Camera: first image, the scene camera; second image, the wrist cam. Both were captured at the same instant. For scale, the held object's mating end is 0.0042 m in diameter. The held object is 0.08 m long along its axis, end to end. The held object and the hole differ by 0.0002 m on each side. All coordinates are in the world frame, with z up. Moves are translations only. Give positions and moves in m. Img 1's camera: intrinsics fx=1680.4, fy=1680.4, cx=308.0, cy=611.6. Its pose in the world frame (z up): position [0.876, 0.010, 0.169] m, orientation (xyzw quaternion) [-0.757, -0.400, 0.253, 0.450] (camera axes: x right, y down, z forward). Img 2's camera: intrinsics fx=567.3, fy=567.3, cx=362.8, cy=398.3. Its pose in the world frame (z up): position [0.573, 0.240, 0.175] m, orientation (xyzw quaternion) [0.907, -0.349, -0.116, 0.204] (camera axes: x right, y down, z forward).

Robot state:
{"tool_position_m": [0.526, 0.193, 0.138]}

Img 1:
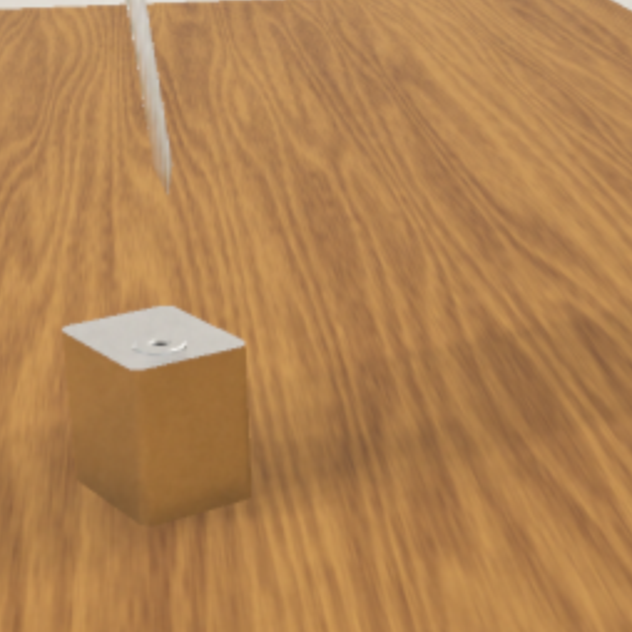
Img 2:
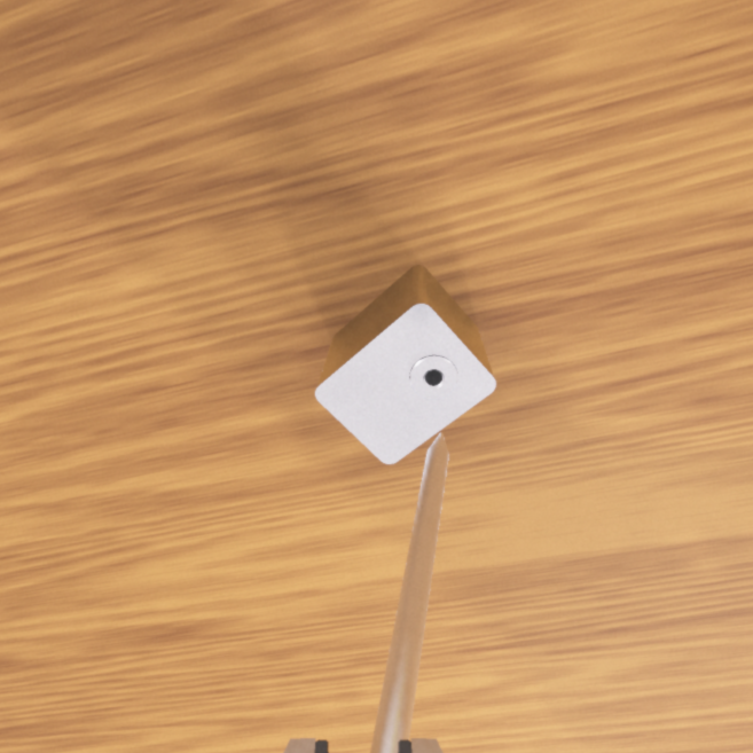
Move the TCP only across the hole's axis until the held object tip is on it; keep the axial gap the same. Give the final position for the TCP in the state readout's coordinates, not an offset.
[0.523, 0.190, 0.138]
